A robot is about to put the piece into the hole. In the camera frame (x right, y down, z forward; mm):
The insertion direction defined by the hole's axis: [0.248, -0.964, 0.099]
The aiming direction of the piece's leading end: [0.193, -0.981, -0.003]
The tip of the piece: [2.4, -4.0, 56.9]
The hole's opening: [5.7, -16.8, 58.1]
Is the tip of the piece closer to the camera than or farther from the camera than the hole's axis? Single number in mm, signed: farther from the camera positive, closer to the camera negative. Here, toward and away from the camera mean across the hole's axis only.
0
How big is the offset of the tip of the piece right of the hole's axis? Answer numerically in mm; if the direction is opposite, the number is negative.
0
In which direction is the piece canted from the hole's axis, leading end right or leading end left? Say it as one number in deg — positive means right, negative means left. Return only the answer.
-3
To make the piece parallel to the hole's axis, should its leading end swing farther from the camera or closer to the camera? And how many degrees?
Farther, 6°
